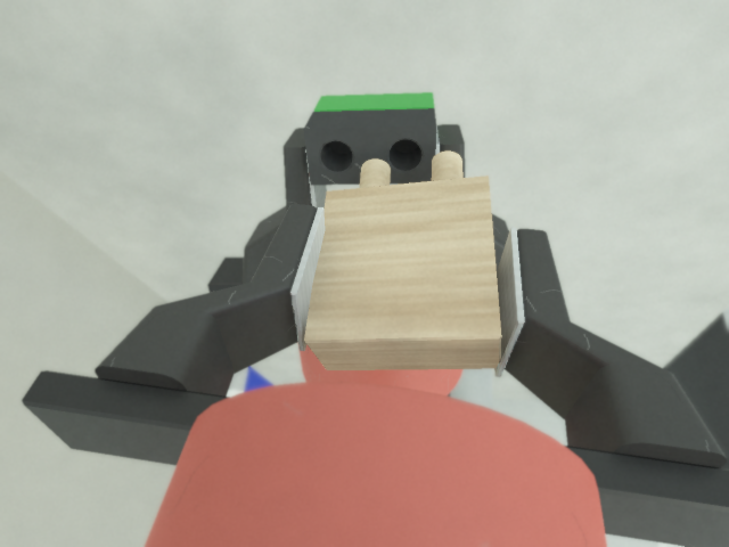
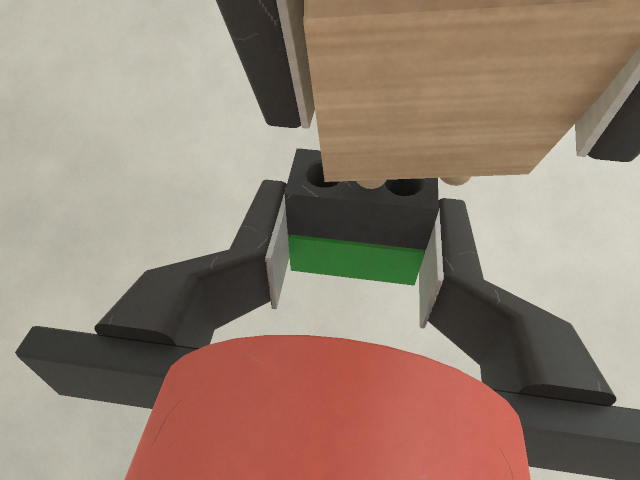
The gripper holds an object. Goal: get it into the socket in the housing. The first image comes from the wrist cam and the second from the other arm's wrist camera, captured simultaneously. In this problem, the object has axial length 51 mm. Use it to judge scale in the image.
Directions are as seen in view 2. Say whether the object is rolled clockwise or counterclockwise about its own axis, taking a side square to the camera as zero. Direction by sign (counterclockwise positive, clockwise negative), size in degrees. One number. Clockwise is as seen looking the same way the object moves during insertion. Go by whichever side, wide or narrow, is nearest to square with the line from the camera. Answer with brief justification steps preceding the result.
Across its leading end, its midline runs from (354, 174) to (471, 170)
Square to the camera, that would run from (356, 157) to (469, 188)
So it's rolled about 20° counterclockwise
Answer: 20
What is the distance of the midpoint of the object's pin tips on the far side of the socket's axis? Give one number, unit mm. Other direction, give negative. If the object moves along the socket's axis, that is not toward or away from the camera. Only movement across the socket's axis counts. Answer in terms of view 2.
0.0
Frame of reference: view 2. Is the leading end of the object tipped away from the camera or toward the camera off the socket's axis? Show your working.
If it were straight, the object would be seen about 49° from end-on
It's seen about 27° from end-on
Its back end leans 49 - 27 = 22° toward the camera, so its leading end points away from the camera
Answer: away
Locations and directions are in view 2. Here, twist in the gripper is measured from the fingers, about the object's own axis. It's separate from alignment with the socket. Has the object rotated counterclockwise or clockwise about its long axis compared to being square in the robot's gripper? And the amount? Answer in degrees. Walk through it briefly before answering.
Across its leading end, its midline runs from (354, 174) to (471, 170)
Square in the fingers, that would run from (355, 164) to (471, 181)
So it's rolled about 12° counterclockwise
Answer: counterclockwise, 12 degrees
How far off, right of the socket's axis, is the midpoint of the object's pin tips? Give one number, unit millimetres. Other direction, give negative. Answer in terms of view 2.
10.2
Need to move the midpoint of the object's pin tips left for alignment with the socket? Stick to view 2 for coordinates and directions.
yes
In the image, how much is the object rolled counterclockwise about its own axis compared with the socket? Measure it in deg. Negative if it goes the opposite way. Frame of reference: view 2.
8
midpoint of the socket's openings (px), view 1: (370, 156)
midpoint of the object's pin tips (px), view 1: (410, 164)
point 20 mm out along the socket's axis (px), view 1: (364, 191)
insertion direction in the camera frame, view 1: [0.08, -0.58, 0.81]
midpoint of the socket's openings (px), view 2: (363, 177)
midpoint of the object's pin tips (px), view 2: (412, 172)
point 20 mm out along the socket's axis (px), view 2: (372, 97)
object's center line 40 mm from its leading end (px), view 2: (456, 31)
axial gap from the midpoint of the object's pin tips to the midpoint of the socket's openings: 3.4 mm
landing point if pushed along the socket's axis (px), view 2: (409, 184)
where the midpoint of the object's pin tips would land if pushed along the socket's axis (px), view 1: (410, 158)
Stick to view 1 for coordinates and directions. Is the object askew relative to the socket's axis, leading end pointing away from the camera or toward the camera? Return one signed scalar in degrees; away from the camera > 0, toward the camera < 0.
-22
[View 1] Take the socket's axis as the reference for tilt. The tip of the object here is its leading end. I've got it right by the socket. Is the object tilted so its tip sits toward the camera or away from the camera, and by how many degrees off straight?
Tip toward the camera, 22°
